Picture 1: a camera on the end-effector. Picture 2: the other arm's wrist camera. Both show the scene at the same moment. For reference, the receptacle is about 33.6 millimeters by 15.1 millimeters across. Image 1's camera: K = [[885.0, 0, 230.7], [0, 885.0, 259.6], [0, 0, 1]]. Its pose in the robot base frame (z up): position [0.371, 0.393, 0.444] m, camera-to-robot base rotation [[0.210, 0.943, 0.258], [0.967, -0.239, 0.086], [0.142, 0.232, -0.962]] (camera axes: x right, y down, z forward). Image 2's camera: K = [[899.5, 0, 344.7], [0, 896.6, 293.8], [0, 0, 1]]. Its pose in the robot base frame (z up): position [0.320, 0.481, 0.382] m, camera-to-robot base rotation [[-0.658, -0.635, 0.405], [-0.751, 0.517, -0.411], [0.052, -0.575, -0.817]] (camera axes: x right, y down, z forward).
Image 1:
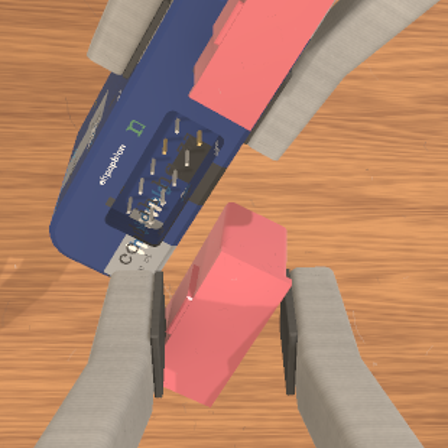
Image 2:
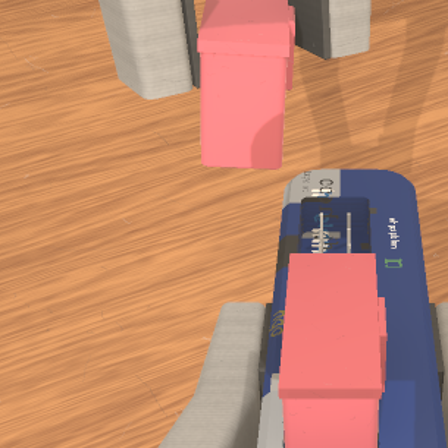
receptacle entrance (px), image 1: (163, 181)
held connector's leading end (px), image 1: (224, 272)
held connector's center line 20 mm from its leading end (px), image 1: (216, 324)
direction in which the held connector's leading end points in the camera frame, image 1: [0.06, -0.50, 0.86]
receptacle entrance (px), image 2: (334, 238)
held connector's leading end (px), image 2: (243, 130)
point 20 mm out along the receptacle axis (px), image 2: (333, 153)
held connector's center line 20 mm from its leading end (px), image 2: (246, 28)
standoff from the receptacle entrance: 23.6 mm
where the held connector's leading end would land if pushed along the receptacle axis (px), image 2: (251, 232)
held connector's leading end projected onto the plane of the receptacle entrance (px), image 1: (221, 222)

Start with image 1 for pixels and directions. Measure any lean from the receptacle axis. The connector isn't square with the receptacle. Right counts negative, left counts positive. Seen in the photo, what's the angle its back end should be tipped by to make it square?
-5.6°

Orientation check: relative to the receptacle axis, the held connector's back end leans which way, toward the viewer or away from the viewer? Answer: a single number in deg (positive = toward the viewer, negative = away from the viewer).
-0.2

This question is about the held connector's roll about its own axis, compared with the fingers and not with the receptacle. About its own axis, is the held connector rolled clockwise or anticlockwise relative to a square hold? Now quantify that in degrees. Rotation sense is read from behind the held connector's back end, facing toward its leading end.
clockwise, 27.7°

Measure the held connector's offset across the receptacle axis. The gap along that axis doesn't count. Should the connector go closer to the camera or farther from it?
Closer

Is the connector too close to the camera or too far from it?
Too far

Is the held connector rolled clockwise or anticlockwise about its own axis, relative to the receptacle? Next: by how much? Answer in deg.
anticlockwise, 3.6°

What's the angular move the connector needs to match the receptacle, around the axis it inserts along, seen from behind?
3.6 degrees clockwise

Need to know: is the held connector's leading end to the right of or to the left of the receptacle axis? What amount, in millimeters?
right, 14.0 mm
